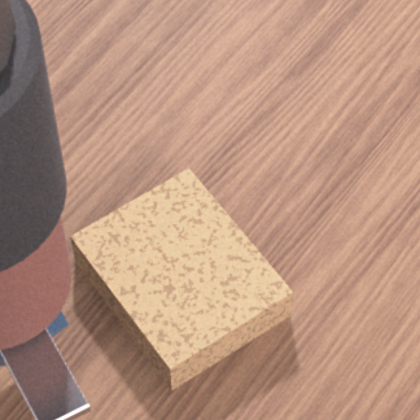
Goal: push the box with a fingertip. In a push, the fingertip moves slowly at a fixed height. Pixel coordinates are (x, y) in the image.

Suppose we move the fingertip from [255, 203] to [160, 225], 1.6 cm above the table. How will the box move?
It slides, and turns counterclockwise by about 30° (seen from above).

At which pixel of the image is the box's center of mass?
[180, 276]

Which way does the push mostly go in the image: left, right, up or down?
left
